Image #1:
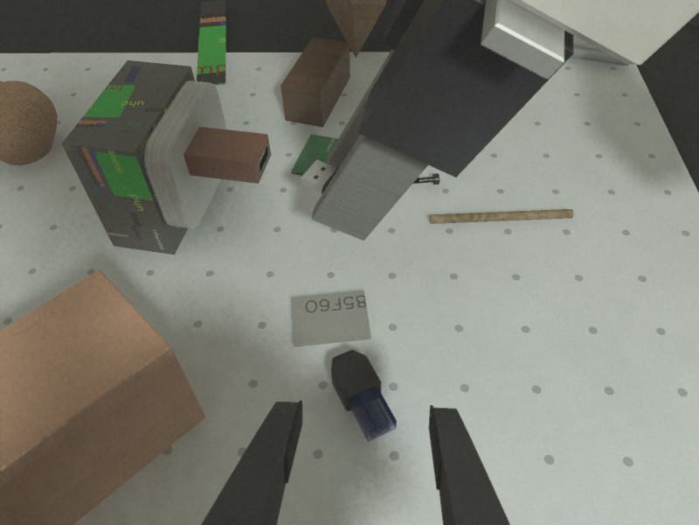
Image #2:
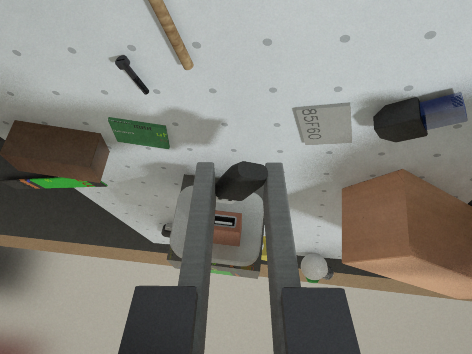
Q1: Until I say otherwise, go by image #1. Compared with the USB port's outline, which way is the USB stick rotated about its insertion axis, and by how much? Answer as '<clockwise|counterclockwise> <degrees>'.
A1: counterclockwise 7
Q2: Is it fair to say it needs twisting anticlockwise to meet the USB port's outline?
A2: No
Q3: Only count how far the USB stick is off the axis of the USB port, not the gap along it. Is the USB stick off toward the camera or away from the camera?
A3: away from the camera
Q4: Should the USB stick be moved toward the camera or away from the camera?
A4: toward the camera
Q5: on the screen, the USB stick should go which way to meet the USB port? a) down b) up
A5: b
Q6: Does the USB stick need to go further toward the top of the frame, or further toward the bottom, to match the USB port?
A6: Further toward the top
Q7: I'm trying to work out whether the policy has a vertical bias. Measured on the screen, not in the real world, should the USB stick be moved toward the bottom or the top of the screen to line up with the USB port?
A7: Top
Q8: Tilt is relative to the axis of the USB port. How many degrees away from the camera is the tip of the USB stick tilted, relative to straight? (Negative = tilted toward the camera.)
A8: 17°
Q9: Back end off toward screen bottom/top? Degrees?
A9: Toward screen bottom, 15°
